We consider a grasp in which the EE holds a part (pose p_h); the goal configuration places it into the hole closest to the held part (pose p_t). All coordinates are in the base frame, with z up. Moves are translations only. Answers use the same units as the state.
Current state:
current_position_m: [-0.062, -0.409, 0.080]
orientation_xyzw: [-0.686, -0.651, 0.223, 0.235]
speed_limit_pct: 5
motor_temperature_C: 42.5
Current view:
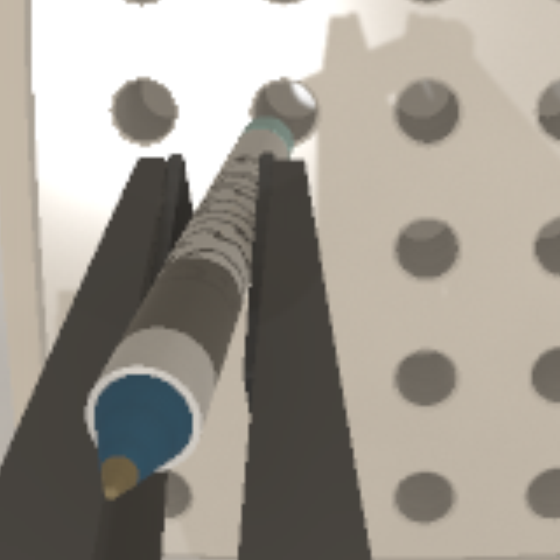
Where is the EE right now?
[-0.062, -0.409, 0.080]
